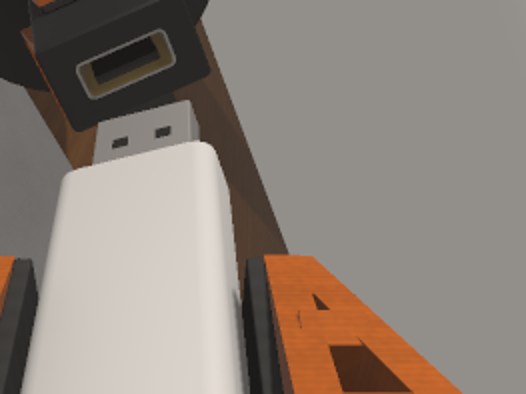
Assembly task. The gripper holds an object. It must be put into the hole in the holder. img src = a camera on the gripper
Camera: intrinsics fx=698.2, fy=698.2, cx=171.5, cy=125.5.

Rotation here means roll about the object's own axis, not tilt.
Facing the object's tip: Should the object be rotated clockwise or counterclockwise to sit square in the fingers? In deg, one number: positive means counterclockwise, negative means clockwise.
17
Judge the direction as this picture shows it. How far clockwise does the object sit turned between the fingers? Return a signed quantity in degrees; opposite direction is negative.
-17
